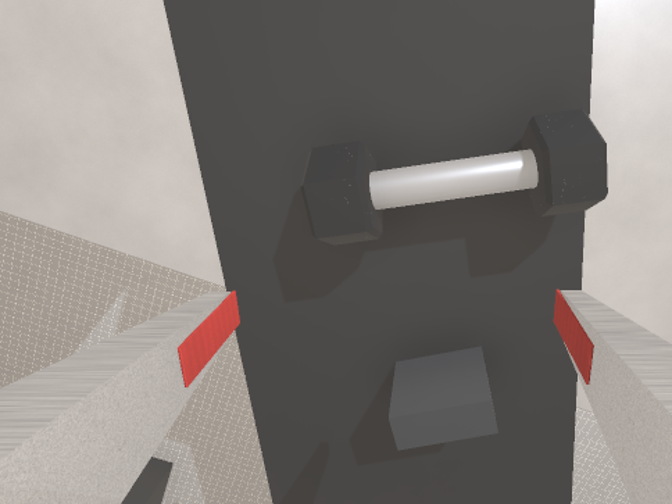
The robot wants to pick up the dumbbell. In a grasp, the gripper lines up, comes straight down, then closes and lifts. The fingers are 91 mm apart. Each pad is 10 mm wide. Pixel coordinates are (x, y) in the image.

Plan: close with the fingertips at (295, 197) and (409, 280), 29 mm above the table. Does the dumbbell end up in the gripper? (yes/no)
no
